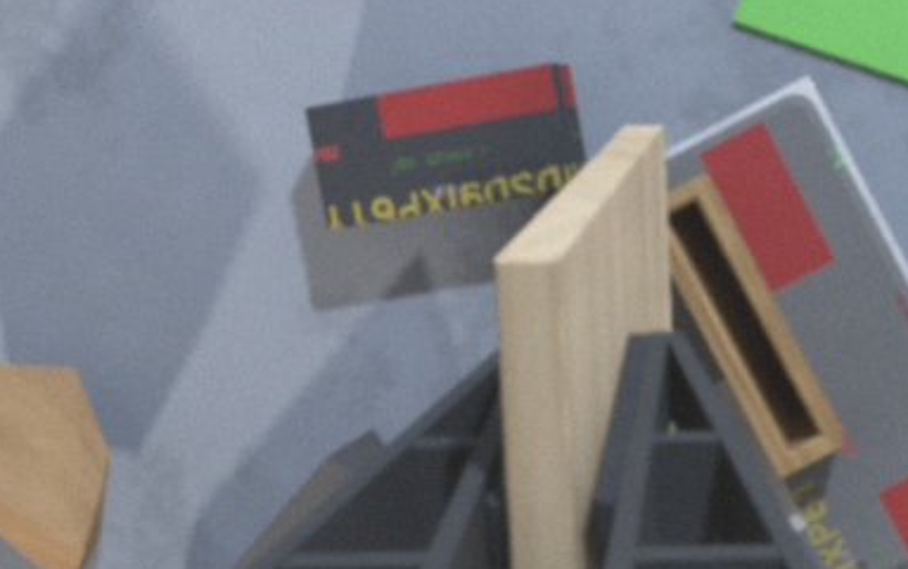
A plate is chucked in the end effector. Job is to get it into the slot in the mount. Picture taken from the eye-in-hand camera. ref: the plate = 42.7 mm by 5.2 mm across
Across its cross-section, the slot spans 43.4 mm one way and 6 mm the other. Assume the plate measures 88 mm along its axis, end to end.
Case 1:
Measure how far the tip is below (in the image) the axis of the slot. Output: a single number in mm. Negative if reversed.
-10.5
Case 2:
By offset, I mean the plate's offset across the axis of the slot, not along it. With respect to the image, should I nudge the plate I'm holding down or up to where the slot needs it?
down
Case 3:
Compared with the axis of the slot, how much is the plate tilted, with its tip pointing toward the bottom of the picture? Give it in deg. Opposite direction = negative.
-8.1
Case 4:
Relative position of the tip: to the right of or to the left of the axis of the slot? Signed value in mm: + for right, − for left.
-11.4
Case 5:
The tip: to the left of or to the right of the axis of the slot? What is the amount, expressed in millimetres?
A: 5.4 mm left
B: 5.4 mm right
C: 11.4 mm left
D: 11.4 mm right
C
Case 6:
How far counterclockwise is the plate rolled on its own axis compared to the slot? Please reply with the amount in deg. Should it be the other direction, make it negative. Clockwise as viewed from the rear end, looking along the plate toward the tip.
-26.6
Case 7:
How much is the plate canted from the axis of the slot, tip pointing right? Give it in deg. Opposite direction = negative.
+0.7
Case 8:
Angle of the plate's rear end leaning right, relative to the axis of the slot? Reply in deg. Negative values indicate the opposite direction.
-0.7
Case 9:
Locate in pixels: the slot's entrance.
(742, 326)
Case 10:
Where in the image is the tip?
(650, 280)
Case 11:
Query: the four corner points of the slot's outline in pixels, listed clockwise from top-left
(663, 216), (695, 199), (820, 436), (788, 453)
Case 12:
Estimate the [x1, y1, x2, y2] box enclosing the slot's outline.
[663, 199, 820, 453]
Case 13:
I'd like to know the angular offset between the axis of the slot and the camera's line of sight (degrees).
6.5°
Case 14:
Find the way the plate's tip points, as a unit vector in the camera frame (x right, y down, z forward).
[0.05, -0.18, 0.98]
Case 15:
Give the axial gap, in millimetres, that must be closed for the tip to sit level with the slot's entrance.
Hard to tell from nearly end-on: probably 17 to 42 mm. A look from the side would settle it.
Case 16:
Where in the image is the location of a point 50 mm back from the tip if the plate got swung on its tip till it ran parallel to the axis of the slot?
(608, 318)
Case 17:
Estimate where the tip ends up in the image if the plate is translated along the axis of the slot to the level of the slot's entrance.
(671, 261)
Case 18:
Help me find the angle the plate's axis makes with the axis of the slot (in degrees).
8.2°
